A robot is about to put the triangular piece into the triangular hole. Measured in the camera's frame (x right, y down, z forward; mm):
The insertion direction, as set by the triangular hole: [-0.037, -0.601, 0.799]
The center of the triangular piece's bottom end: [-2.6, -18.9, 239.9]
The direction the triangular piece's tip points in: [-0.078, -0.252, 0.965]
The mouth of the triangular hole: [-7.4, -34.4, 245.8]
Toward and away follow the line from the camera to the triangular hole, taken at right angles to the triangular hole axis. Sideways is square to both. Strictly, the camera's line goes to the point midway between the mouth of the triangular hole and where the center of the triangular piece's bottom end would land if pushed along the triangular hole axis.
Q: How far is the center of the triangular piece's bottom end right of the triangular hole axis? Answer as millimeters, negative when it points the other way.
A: 4
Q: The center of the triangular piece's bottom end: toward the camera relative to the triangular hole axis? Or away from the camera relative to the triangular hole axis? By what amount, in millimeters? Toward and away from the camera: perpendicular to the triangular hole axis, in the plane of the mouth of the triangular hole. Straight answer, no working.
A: Away, 9 mm
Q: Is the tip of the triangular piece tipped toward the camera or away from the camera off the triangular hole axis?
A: Away
